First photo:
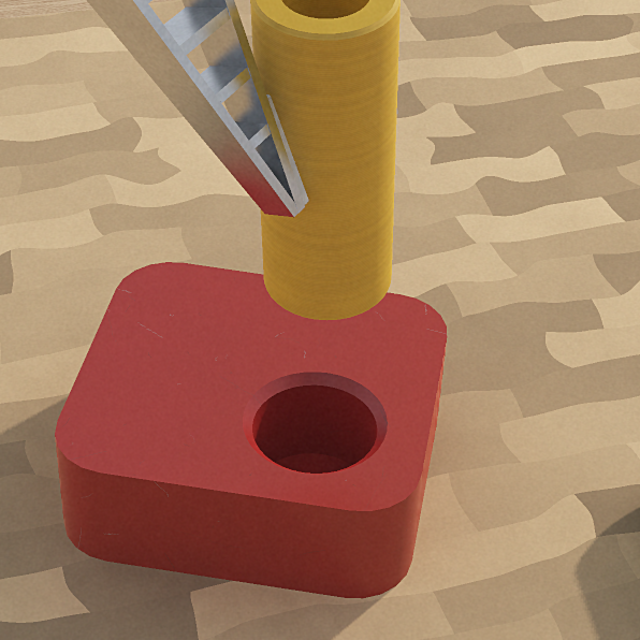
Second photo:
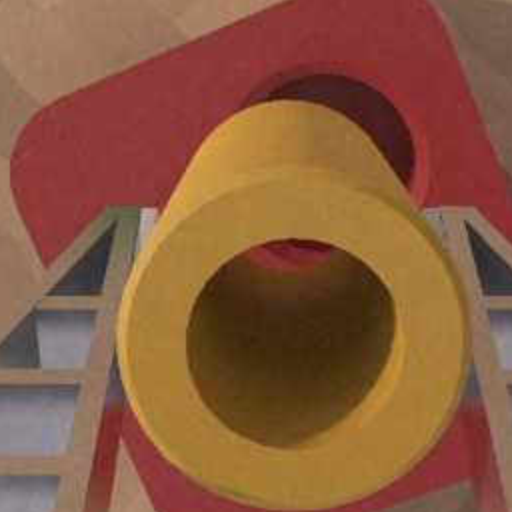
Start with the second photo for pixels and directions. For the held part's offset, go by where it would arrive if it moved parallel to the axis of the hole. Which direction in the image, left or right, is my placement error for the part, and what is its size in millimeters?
Left, 2 mm
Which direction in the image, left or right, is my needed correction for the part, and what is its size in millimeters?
Right, 2 mm
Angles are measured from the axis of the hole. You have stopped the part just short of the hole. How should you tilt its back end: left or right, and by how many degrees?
Left, 5°
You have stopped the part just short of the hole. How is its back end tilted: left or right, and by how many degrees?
Right, 5°
